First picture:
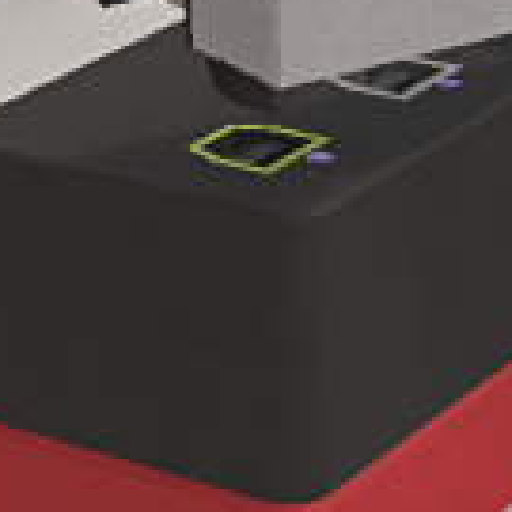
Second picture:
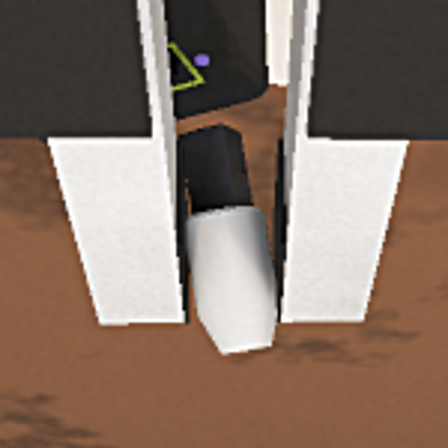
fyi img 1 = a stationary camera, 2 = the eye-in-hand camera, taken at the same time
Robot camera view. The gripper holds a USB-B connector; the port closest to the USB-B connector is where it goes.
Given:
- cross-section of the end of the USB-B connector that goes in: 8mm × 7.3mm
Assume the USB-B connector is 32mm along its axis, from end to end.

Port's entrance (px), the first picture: [254, 146]
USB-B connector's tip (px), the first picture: [268, 79]
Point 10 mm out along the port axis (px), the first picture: [253, 36]
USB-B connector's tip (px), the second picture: [208, 132]
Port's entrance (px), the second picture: [160, 70]
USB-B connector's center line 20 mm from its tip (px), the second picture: [232, 269]
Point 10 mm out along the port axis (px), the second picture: [160, 130]
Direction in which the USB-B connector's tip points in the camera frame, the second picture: [-0.17, -0.98, -0.03]
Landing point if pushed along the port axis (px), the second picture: [207, 82]
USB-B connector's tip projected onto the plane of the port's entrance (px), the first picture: [269, 175]

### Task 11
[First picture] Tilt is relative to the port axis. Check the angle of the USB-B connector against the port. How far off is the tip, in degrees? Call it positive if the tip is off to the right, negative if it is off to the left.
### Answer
+13°

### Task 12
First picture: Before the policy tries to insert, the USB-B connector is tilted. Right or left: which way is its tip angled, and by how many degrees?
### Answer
Right, 13 degrees

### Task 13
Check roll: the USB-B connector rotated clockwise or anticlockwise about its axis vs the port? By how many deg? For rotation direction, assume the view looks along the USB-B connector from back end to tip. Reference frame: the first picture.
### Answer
4° clockwise

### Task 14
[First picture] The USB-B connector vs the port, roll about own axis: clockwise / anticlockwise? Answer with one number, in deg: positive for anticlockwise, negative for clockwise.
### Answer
-4

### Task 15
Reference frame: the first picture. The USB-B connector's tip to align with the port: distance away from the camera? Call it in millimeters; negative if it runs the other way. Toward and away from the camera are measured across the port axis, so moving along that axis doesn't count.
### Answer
+7.1

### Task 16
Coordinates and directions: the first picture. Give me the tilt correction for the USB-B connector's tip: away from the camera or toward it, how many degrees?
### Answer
Toward the camera, 19°

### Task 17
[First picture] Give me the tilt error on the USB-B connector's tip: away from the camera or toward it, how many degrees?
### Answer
Away from the camera, 19°

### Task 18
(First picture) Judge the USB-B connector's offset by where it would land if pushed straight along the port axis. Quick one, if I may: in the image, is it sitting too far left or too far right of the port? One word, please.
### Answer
right

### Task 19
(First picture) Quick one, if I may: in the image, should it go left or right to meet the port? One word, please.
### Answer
left
